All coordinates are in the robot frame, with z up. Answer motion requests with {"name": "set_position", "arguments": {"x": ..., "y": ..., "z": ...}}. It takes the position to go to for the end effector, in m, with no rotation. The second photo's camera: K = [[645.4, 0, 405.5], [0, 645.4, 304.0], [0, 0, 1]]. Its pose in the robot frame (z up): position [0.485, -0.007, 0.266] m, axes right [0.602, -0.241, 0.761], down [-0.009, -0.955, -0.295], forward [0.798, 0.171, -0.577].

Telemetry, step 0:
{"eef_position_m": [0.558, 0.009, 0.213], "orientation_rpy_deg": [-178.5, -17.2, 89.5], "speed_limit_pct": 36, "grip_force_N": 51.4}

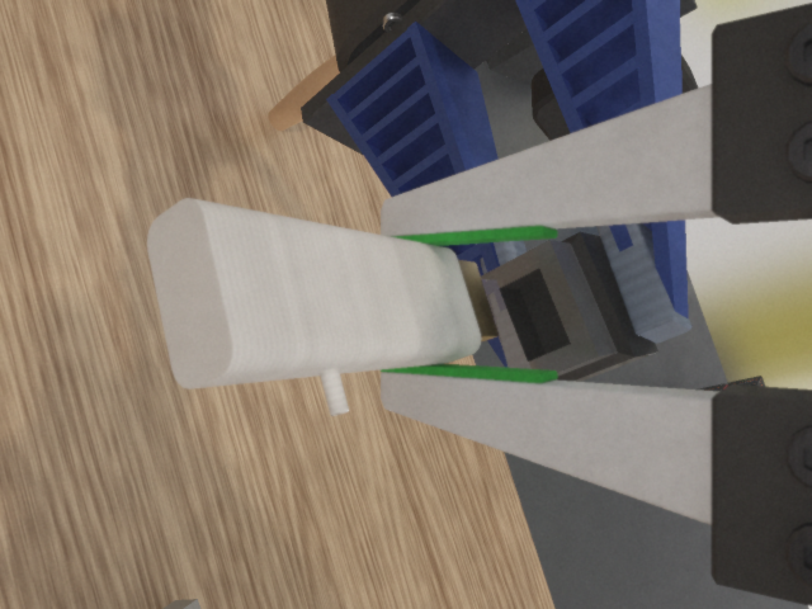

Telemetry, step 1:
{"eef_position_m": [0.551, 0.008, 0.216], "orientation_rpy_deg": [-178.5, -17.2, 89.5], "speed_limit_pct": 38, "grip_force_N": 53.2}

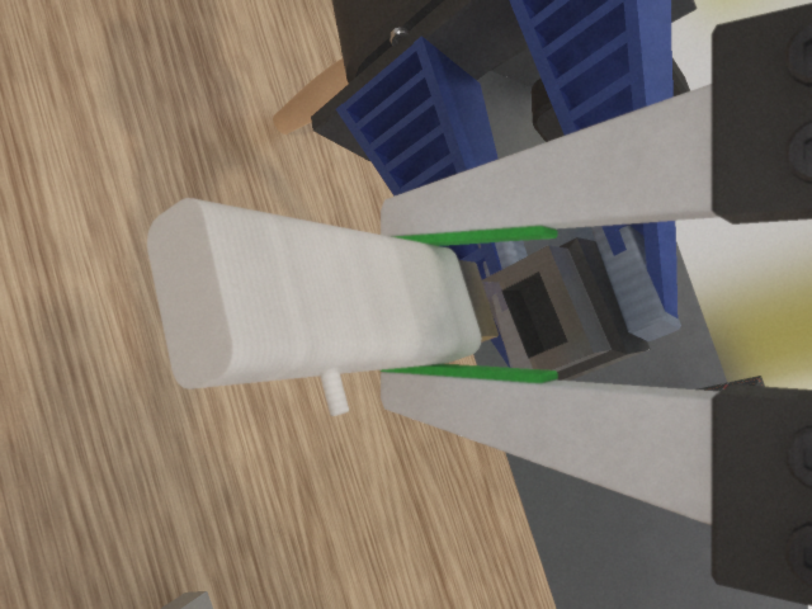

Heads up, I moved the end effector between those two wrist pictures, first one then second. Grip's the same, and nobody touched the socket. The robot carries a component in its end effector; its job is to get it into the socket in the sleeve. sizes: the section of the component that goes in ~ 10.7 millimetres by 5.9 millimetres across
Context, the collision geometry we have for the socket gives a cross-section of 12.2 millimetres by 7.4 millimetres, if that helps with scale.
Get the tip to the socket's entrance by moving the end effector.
{"name": "set_position", "arguments": {"x": 0.569, "y": 0.006, "z": 0.216}}
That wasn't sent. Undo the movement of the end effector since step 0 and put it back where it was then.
{"name": "set_position", "arguments": {"x": 0.558, "y": 0.009, "z": 0.213}}
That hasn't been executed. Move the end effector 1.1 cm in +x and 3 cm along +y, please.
{"name": "set_position", "arguments": {"x": 0.562, "y": 0.038, "z": 0.216}}
